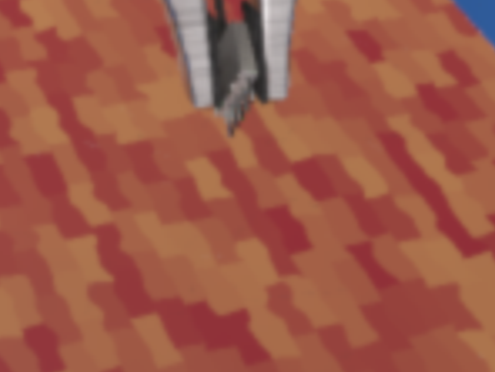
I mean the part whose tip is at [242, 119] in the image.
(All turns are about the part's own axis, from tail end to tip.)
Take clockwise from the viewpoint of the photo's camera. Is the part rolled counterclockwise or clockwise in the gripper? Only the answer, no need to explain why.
clockwise

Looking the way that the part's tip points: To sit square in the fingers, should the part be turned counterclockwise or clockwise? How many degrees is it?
clockwise, 20°
